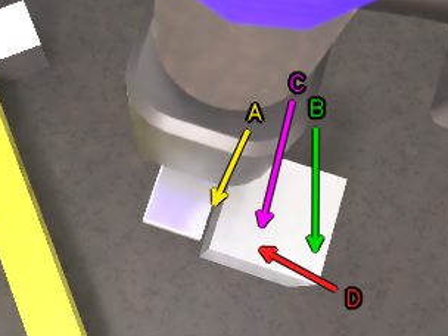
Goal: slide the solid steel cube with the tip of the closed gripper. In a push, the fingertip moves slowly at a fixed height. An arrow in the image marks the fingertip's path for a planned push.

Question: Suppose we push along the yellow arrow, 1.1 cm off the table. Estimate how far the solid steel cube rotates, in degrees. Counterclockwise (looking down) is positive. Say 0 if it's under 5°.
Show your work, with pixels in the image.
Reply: The push goes from [247, 131] to [214, 203].
In the image, it goes mostly down.
The center of mass is at [266, 221]. Projected to the push's height, it's at [261, 224].
The push's line passes left of the center of mass.
Pushing down, left of the center of mass, turns it counterclockwise.
Answer: 40
